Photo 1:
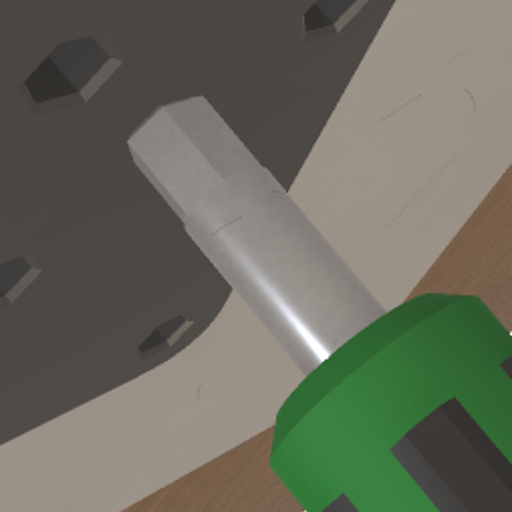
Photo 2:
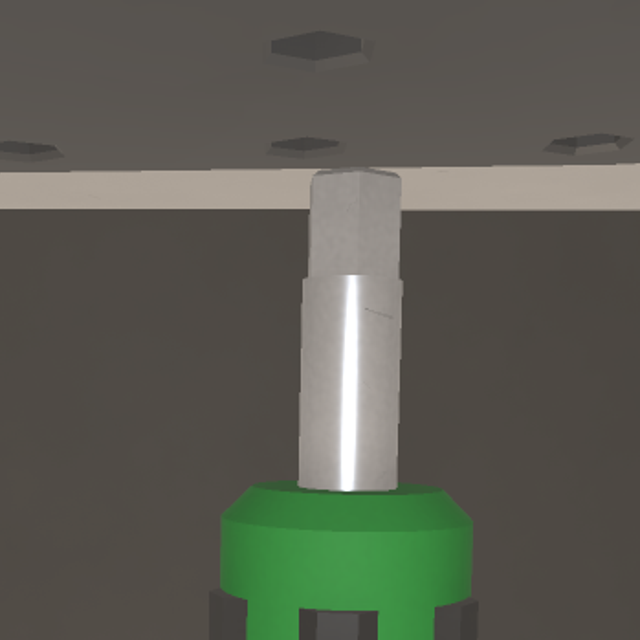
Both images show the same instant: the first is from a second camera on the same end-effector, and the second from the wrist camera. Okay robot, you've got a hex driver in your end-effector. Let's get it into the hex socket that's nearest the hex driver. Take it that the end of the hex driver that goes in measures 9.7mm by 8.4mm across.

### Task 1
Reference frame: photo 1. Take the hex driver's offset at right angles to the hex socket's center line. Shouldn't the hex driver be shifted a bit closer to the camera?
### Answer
No

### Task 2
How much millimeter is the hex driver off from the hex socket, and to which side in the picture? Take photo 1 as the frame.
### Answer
3.5 mm to the right

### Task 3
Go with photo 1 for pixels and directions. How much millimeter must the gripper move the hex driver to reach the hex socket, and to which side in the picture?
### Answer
3.5 mm to the left

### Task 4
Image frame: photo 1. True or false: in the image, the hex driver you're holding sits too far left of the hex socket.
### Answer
False

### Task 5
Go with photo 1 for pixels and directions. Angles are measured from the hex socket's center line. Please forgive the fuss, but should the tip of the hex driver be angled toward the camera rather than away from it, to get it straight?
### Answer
No

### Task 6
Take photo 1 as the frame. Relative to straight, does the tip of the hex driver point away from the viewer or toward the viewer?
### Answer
toward

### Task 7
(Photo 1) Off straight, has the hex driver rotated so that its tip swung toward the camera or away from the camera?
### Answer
Toward the camera
